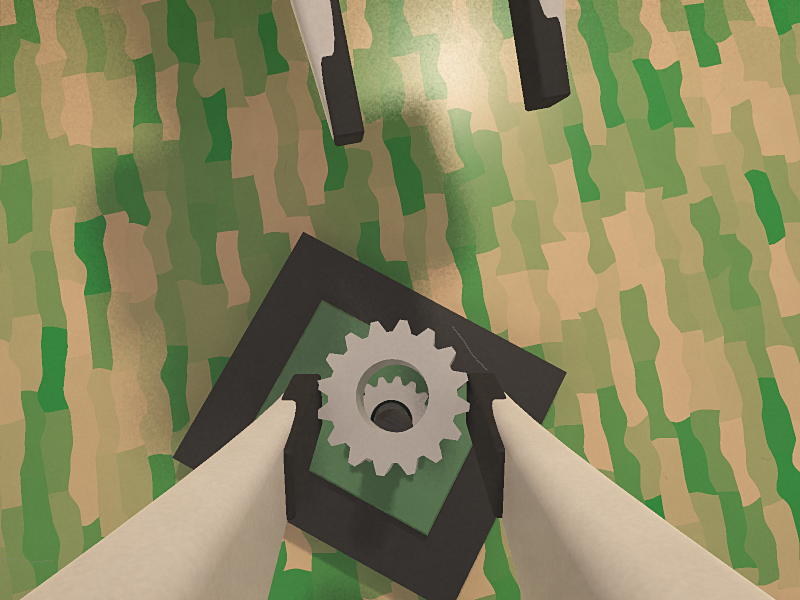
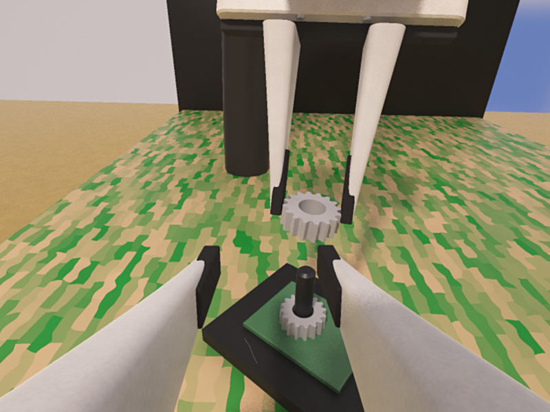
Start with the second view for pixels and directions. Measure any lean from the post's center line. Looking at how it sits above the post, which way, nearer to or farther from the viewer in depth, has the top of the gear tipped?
Toward the viewer
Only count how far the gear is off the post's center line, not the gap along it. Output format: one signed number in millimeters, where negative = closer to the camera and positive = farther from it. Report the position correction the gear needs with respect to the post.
11.6
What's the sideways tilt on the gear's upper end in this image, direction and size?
Right, 5°
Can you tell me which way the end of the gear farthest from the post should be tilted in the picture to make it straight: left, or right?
Left
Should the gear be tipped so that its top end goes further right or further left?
left
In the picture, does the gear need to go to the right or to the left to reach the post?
It needs to go to the right.
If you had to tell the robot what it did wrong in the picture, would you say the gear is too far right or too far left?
I'd say it's too far left.
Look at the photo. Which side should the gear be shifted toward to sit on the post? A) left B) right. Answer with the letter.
B
